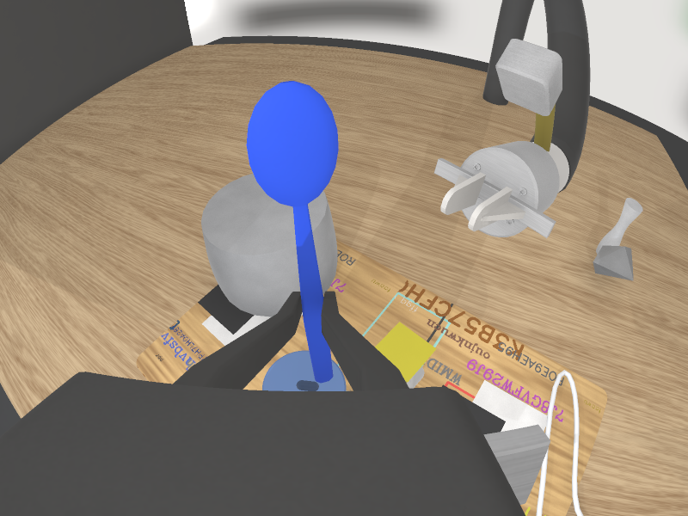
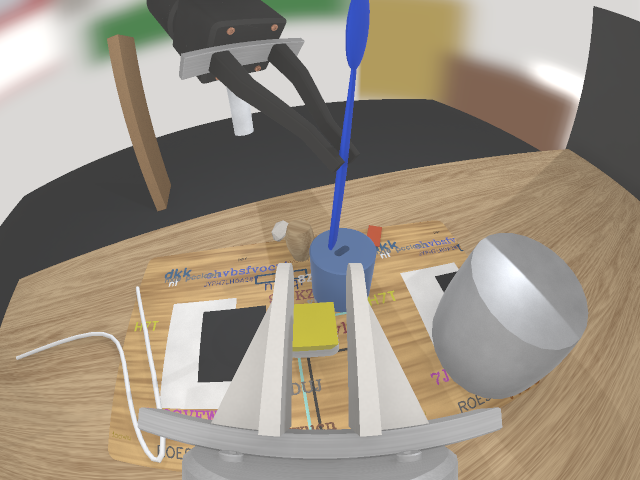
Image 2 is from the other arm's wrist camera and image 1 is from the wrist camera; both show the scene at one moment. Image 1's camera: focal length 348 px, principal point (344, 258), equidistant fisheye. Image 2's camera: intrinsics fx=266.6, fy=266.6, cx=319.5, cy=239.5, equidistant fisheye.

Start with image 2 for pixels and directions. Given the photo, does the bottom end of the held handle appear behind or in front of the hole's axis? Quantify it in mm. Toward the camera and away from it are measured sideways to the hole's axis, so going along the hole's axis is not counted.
8.5 mm in front
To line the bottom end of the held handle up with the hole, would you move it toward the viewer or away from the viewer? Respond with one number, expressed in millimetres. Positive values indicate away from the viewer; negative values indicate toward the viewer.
8.5
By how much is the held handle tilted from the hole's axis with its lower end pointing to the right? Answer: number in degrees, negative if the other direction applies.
-5
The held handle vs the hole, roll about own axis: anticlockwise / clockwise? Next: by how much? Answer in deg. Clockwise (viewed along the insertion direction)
23° anticlockwise
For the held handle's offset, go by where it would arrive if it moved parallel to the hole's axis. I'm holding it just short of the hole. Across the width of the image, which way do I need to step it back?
To the right.
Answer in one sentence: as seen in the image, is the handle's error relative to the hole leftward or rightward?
Its error is leftward.
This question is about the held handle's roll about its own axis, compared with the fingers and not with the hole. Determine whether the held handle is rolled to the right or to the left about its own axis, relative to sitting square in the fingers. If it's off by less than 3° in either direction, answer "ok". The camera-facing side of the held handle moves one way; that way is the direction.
Right
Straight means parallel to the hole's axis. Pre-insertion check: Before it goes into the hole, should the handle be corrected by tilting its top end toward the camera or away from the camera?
Its top end should be tilted 4° away from the camera.
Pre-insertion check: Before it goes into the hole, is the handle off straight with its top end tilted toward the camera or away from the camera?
Its top end is tilted 4° toward the camera.
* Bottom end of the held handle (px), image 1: (324, 380)
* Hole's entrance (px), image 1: (307, 385)
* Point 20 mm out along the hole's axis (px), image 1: (303, 374)
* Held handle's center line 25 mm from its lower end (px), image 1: (321, 359)
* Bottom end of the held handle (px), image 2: (332, 247)
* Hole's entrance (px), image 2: (342, 250)
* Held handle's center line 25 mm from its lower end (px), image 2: (335, 221)
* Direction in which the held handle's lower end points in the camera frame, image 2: [-0.06, 0.70, 0.71]
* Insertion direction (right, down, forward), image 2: [0.02, 0.75, 0.67]
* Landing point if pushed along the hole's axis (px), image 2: (331, 258)
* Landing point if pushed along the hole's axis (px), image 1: (325, 387)
